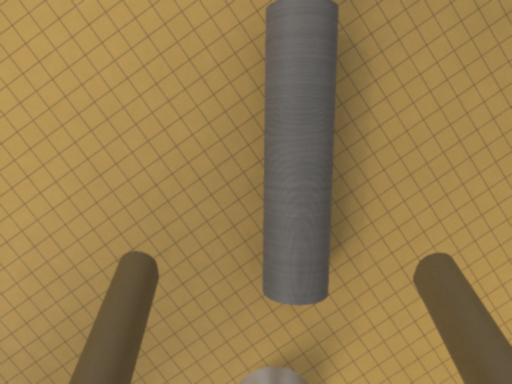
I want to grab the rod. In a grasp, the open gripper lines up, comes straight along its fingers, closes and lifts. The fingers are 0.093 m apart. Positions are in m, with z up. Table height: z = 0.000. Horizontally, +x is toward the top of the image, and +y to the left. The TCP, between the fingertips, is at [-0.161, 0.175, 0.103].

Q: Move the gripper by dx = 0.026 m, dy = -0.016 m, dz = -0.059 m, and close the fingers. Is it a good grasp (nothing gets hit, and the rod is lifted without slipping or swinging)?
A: No.

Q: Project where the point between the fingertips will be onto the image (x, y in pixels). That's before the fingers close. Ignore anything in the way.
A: [306, 181]

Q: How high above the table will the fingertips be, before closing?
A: 0.044 m

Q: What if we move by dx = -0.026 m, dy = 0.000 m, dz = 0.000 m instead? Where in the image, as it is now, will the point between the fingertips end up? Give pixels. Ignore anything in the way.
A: [287, 339]

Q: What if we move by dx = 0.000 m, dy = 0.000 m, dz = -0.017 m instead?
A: [283, 256]
